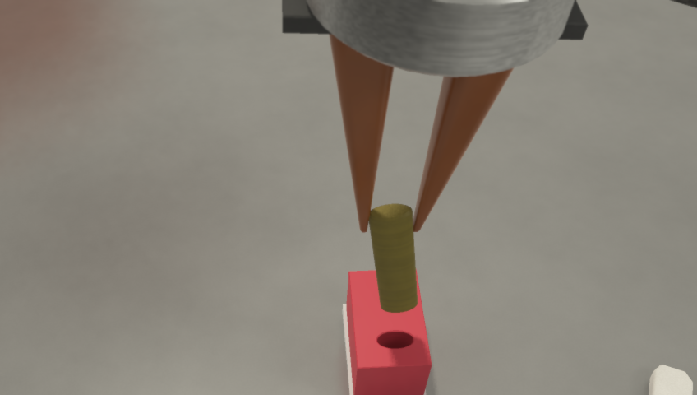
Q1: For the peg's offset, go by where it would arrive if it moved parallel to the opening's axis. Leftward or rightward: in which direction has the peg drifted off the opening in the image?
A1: Leftward

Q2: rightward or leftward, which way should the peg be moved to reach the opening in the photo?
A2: rightward

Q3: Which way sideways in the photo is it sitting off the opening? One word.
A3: left

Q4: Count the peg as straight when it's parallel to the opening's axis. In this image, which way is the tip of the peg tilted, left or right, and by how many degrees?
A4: Right, 8 degrees

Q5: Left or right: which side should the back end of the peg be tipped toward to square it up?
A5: Right

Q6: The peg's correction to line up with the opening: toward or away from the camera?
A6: Toward

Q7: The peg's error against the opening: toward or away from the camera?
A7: Away

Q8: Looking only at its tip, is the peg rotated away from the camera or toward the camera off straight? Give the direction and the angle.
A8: Away from the camera, 2°

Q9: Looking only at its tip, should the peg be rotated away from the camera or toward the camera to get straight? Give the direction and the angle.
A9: Toward the camera, 2°
